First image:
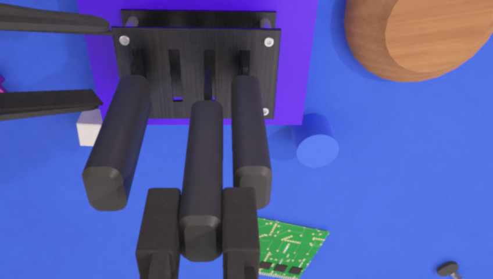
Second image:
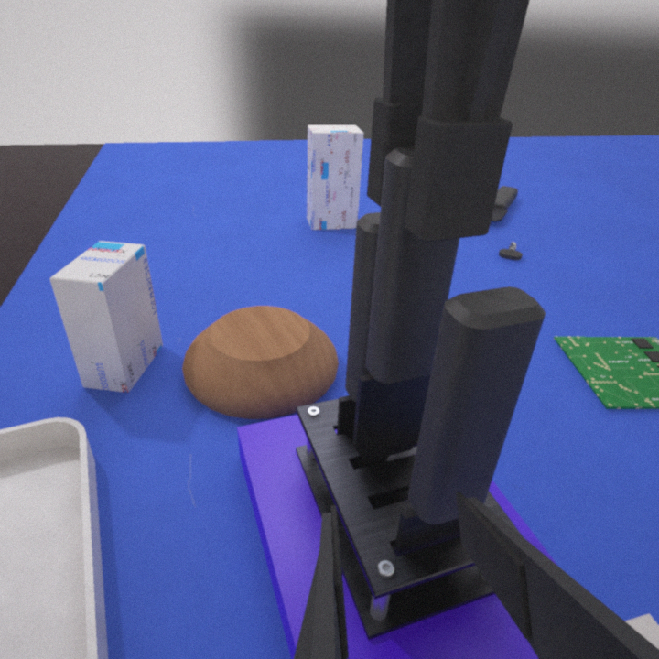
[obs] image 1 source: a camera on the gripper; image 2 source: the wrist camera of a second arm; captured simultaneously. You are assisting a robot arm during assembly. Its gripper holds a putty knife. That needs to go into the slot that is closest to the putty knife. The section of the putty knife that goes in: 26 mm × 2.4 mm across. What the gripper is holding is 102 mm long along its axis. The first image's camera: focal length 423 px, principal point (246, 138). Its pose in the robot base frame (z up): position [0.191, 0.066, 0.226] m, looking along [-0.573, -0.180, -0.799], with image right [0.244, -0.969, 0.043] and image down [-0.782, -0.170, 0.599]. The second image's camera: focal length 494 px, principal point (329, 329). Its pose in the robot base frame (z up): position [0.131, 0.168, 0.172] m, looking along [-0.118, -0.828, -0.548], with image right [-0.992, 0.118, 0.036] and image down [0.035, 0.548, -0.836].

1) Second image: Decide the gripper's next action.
It's lined up and straight, so slide it straight in.
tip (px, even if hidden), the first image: (209, 75)
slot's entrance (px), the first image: (209, 77)
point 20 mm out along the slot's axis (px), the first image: (208, 98)
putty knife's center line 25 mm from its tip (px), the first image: (208, 103)
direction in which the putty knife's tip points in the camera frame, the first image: [-0.04, -0.60, 0.80]
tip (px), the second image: (387, 454)
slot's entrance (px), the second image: (389, 454)
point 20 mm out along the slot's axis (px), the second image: (395, 411)
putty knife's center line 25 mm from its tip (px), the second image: (395, 400)
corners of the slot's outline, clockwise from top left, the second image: (349, 459), (422, 441), (428, 450), (354, 469)
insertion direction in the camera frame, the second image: [-0.04, 0.84, 0.55]
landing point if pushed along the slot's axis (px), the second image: (387, 455)
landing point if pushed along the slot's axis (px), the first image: (209, 75)
